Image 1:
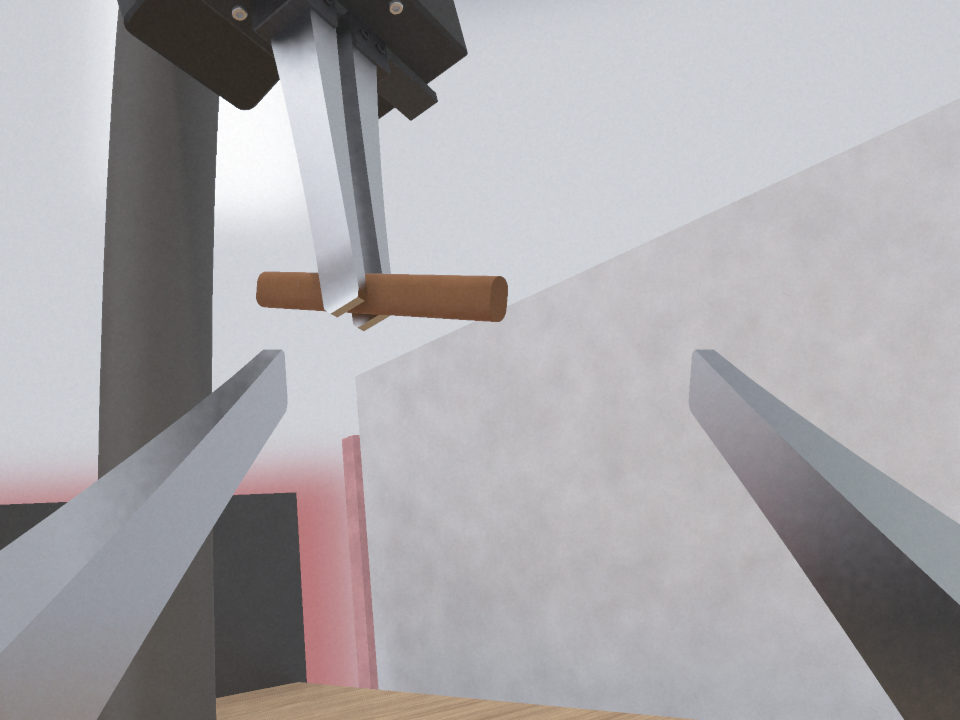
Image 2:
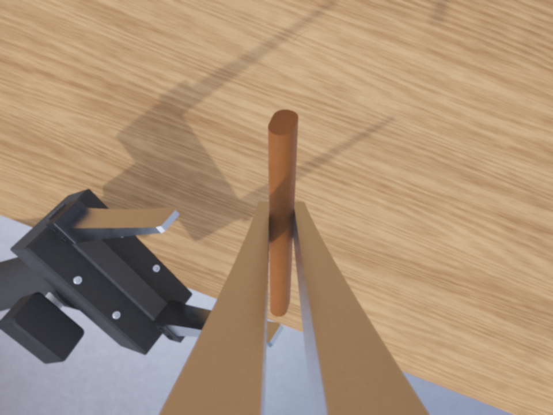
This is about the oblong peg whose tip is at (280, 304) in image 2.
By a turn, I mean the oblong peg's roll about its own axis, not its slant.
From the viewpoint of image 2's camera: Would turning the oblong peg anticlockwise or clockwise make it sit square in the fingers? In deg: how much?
16° anticlockwise

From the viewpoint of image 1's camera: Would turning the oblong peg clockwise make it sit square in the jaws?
Yes

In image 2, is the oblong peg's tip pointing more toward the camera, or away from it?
Away

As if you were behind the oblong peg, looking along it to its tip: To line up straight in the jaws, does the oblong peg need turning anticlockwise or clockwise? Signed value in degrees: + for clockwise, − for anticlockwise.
-16

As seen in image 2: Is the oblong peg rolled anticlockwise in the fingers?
No
